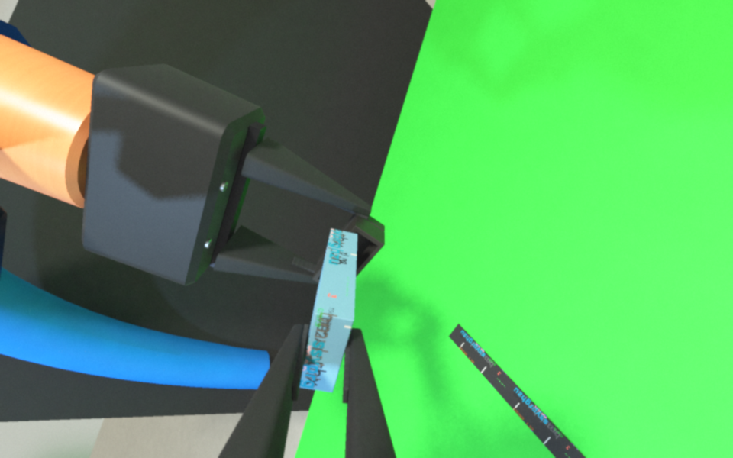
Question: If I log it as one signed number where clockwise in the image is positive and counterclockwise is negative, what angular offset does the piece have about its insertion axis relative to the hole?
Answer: -22.3°

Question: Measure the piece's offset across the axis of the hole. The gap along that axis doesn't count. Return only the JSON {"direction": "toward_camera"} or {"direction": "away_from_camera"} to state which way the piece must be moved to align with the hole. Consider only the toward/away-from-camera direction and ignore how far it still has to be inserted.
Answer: {"direction": "away_from_camera"}

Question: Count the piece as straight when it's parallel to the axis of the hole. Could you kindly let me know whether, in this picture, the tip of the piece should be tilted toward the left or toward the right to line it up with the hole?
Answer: The tip should be tilted toward the right.

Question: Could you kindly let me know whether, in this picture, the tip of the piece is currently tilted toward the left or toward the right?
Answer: The tip is tilted toward the left.

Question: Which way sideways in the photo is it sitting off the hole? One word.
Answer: left

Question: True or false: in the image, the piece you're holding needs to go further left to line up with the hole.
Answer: False

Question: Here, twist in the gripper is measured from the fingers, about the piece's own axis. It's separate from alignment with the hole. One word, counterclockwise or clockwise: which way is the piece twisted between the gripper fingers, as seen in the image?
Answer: clockwise

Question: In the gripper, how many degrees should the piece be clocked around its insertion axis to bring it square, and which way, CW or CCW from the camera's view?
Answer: 8.1° CCW

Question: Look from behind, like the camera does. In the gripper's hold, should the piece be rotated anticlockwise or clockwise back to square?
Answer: It should be rotated anticlockwise by 8.1 degrees.
